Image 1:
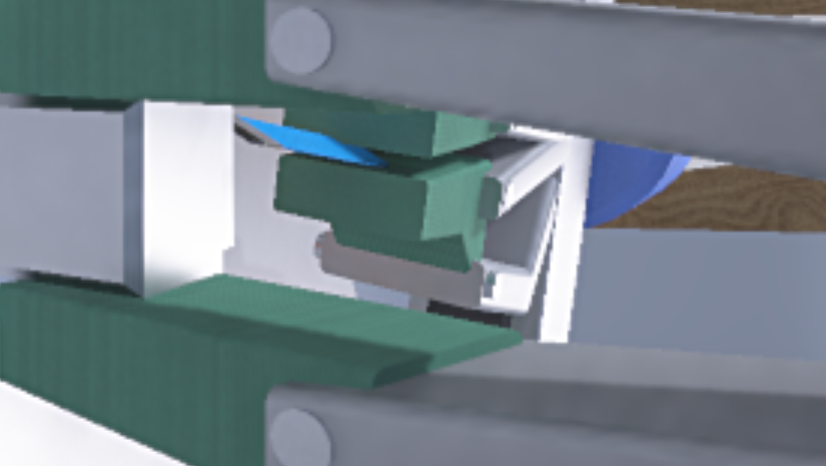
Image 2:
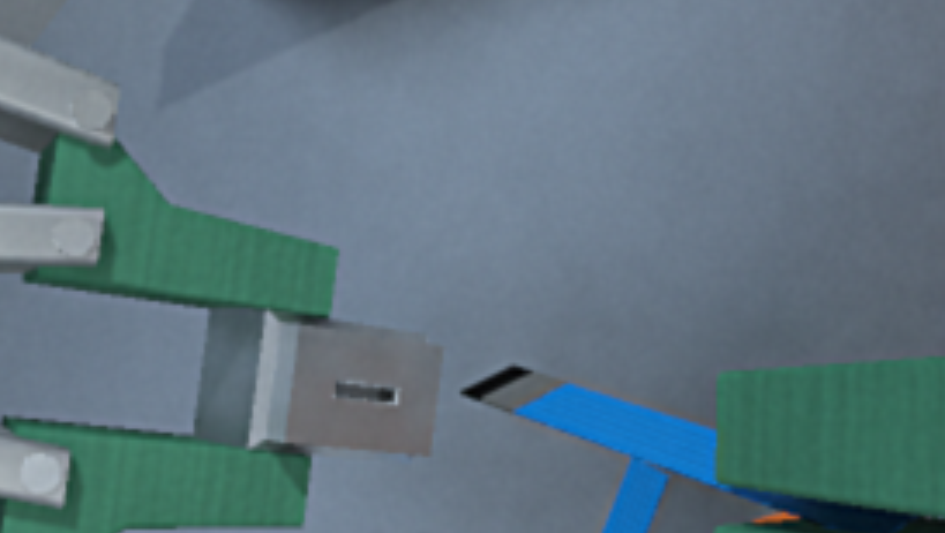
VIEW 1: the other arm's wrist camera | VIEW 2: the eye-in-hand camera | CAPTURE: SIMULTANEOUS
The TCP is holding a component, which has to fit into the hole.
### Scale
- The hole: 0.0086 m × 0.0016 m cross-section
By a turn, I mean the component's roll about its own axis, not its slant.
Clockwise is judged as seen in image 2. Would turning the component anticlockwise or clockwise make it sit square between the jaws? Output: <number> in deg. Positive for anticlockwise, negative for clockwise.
-23
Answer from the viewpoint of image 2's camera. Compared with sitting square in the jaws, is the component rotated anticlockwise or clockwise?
Anticlockwise
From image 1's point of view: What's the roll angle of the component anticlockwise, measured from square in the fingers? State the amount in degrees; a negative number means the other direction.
-23
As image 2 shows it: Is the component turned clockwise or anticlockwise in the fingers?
Anticlockwise
